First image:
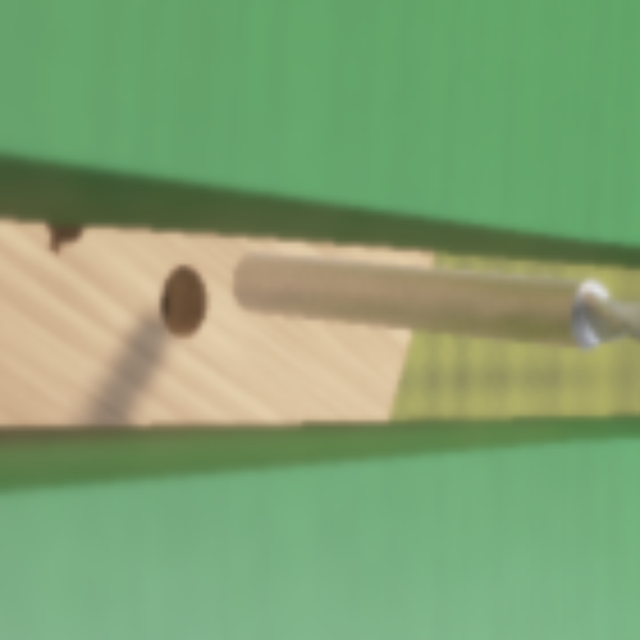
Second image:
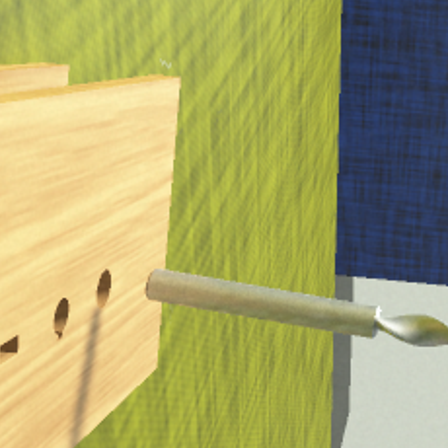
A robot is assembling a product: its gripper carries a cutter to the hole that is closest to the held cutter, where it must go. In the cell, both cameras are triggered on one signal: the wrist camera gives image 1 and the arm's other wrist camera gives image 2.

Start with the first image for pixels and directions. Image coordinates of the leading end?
(248, 281)
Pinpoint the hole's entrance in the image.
(184, 302)
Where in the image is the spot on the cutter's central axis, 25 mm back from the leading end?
(574, 313)
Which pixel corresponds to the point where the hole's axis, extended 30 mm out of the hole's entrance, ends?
(580, 310)
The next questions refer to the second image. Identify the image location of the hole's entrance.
(103, 288)
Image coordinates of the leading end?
(150, 283)
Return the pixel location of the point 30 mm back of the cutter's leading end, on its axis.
(408, 328)
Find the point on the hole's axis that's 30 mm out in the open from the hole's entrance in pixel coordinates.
(365, 313)
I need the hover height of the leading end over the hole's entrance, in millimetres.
5 mm
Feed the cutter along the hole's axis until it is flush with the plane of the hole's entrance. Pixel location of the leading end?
(103, 279)
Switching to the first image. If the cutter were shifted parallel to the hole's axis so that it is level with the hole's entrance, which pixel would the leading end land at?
(185, 280)
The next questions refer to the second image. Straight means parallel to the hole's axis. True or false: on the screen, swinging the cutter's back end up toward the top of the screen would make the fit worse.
False
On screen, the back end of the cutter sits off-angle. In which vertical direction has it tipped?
Down
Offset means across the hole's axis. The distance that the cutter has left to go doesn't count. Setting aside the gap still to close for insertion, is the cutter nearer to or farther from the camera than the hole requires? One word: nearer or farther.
nearer
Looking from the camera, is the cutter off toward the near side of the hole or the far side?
Near side
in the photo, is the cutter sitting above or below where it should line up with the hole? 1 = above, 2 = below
1
